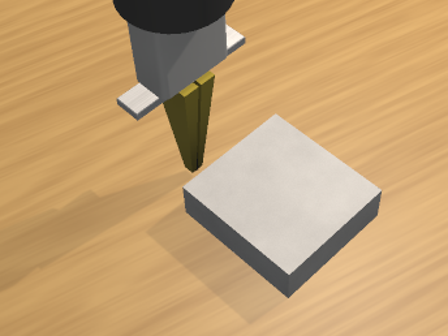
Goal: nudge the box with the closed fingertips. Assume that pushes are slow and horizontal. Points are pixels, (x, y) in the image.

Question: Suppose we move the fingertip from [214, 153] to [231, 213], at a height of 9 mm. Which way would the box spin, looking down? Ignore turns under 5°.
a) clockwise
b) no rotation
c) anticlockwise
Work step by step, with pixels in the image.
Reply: In the image, it goes mostly down.
The center of mass is at [281, 201]. Projected to the push's height, it's at [281, 206].
The push's line passes left of the center of mass.
Pushing down, left of the center of mass, turns it counterclockwise.
Answer: c
